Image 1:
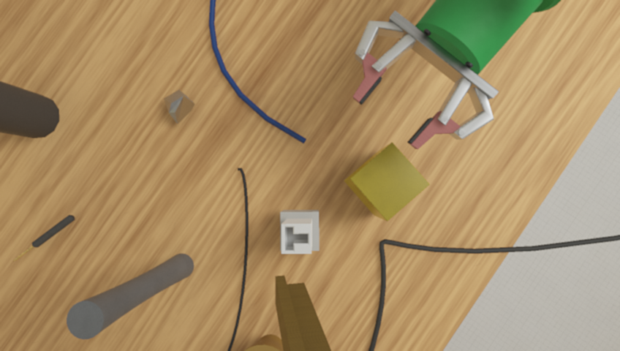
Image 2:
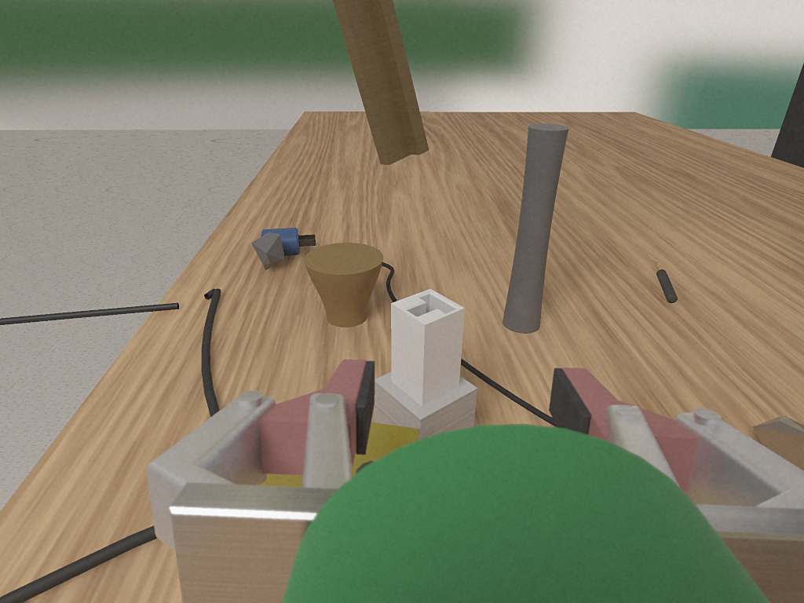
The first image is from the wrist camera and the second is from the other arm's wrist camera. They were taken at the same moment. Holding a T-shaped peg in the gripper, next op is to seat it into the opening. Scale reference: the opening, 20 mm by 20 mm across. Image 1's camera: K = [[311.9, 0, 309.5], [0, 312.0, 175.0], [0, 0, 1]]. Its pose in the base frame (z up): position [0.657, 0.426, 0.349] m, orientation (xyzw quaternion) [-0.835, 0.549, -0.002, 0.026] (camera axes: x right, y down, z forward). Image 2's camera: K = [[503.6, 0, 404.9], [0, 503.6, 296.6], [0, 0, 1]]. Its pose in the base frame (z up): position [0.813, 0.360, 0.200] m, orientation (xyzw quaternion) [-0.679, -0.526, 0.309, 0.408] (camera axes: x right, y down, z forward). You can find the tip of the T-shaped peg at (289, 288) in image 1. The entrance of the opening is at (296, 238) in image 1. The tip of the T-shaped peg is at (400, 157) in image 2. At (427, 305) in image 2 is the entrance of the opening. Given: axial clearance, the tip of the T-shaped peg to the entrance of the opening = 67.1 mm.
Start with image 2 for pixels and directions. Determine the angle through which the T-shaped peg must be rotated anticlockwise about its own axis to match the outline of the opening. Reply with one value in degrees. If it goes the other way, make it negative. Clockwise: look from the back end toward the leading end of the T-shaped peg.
0.0
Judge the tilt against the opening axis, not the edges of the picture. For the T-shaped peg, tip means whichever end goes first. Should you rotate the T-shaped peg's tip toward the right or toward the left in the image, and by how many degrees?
Toward the left, 15.6°
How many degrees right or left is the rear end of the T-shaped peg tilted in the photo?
15.6° left.
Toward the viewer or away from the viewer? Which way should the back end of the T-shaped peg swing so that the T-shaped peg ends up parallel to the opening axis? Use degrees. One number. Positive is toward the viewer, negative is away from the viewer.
-1.2
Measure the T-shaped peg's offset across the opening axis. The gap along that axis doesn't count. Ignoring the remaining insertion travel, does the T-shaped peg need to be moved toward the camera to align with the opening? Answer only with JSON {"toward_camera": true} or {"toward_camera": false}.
{"toward_camera": true}
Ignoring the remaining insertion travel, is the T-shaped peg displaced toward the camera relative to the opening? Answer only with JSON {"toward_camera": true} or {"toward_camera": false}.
{"toward_camera": false}
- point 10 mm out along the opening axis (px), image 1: (295, 240)
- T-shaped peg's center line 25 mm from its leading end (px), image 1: (295, 309)
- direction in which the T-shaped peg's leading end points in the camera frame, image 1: [-0.20, -0.11, 0.97]
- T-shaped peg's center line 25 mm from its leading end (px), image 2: (385, 99)
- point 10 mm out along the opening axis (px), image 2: (428, 287)
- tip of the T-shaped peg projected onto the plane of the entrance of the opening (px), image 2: (400, 289)
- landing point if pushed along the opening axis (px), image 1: (296, 263)
